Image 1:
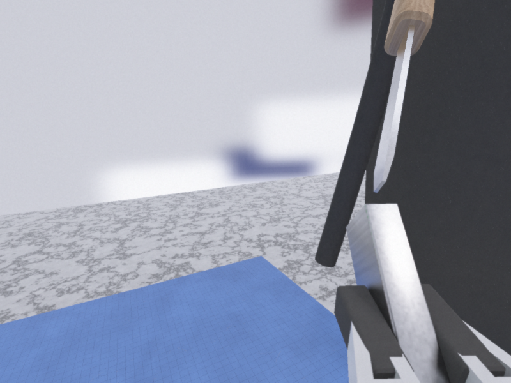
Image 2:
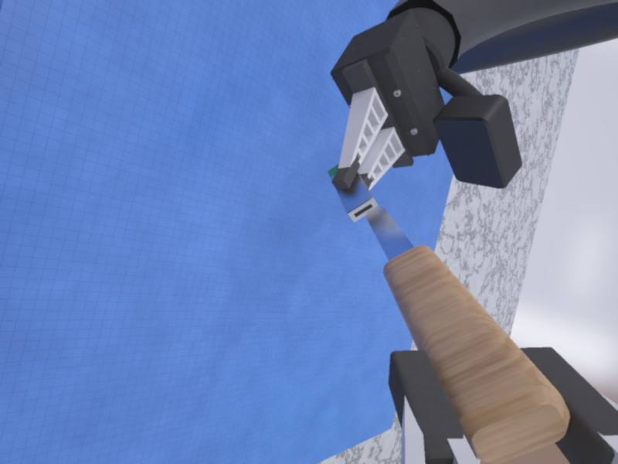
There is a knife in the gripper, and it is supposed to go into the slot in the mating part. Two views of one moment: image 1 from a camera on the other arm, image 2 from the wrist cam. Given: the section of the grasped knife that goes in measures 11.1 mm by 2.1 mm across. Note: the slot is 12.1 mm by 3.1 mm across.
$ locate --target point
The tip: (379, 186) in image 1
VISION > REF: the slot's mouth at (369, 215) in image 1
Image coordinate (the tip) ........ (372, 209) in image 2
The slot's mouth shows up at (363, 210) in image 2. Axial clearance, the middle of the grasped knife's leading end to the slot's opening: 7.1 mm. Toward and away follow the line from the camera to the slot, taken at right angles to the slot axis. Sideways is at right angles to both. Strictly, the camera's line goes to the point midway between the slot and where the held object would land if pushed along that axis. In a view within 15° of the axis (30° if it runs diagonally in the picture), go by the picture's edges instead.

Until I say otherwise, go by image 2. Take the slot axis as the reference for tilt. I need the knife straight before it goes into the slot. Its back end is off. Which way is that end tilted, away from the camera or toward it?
Toward the camera.
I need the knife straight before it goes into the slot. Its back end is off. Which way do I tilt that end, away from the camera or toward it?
Away from the camera.
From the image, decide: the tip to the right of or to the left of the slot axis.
right
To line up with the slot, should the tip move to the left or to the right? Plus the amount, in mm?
left, 5.1 mm
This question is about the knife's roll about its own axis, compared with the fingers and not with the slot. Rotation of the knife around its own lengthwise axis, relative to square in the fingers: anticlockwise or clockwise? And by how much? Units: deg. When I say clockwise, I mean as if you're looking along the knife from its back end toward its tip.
anticlockwise, 30°
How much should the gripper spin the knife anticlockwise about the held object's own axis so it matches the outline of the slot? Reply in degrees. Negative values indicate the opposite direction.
2
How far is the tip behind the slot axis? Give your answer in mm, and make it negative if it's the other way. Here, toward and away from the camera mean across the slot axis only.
-3.1
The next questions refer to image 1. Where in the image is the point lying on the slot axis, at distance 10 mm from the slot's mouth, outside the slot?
(362, 187)
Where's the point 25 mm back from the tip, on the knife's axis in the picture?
(390, 125)
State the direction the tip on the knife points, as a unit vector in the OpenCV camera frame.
[-0.34, 0.85, -0.41]
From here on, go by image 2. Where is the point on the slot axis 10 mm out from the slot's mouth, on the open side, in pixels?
(368, 220)
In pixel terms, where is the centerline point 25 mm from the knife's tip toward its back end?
(381, 223)
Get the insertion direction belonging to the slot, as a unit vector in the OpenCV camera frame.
[-0.17, -0.62, 0.77]
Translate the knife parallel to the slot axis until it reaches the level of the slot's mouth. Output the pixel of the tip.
(368, 202)
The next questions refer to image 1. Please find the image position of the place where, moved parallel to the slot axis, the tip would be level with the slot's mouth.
(385, 208)
